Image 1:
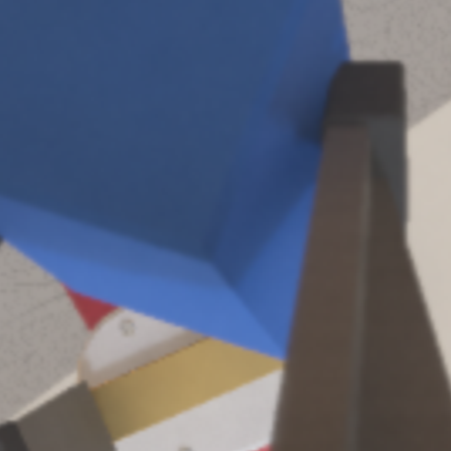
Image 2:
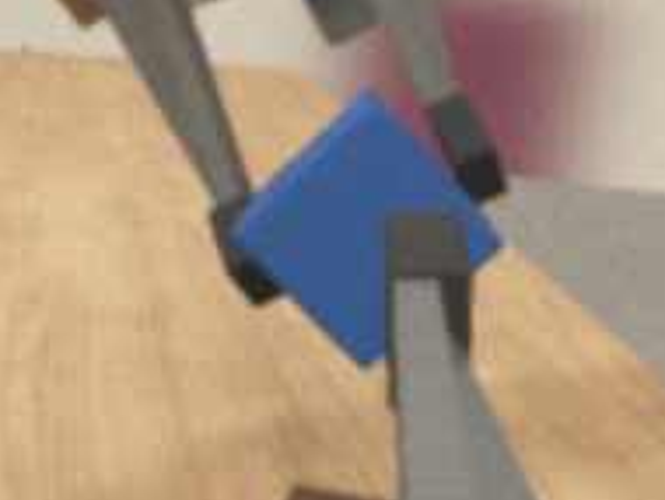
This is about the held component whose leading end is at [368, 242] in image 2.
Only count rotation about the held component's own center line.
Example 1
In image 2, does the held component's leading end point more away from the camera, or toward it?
toward
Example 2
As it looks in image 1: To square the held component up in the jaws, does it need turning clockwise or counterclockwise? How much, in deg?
17.7° counterclockwise
